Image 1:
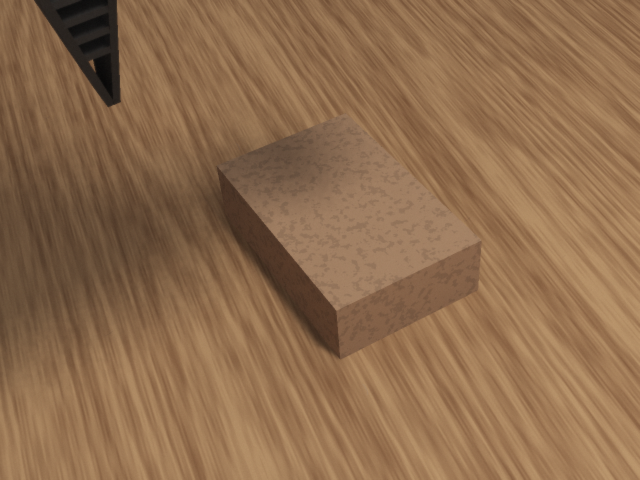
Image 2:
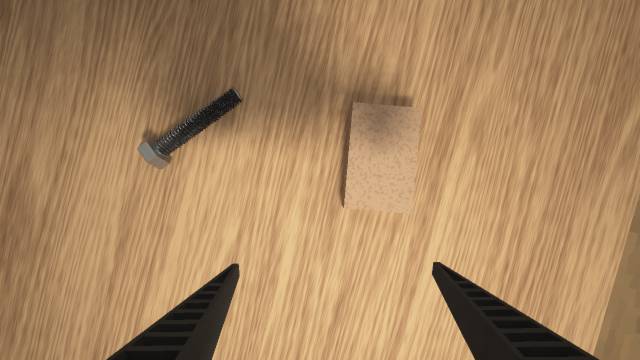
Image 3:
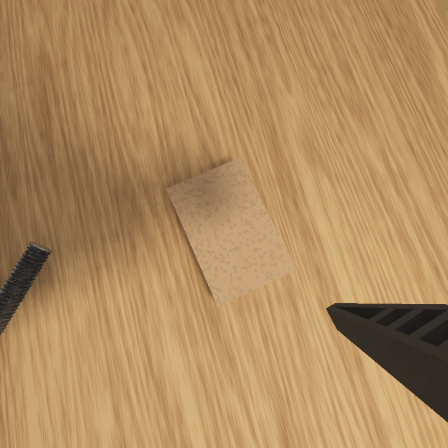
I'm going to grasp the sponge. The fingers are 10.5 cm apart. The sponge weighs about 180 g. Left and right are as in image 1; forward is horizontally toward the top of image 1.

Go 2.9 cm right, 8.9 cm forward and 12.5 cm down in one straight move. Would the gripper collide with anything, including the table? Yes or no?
No
